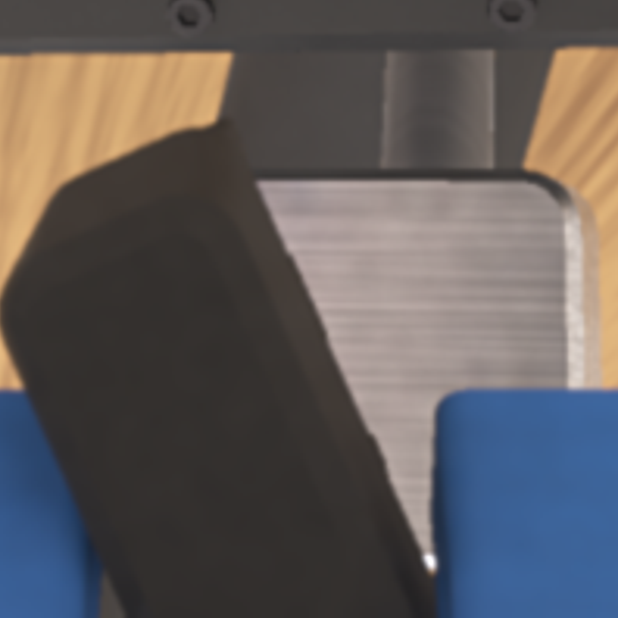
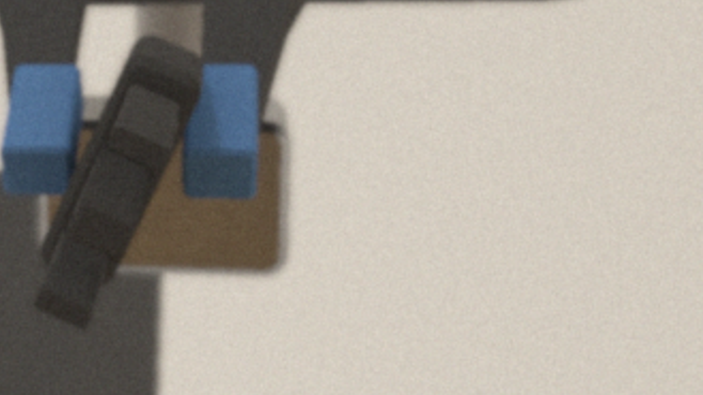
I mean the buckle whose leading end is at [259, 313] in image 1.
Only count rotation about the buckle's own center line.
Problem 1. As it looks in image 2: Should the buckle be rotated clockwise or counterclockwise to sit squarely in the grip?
counterclockwise

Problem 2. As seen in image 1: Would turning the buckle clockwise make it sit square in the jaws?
yes

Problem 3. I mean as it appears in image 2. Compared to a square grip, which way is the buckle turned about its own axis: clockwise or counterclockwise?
clockwise
